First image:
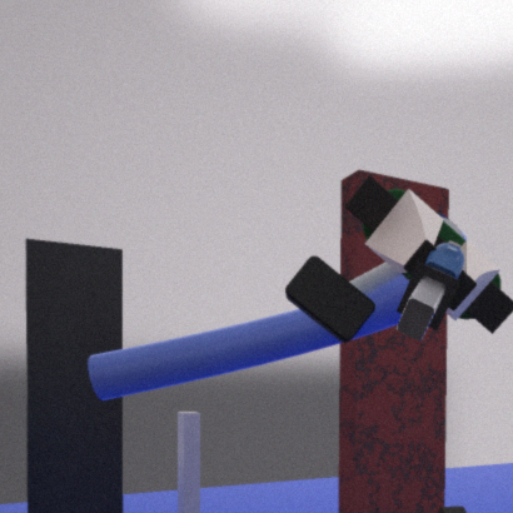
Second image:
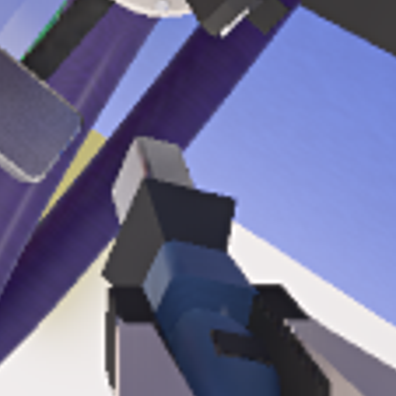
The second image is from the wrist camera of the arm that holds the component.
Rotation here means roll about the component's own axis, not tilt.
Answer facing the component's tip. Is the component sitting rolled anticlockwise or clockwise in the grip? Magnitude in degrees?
anticlockwise, 17 degrees
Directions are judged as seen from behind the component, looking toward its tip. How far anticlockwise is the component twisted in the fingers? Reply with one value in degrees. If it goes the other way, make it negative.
-17
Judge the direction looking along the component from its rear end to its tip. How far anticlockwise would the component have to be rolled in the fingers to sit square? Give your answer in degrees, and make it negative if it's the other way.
17
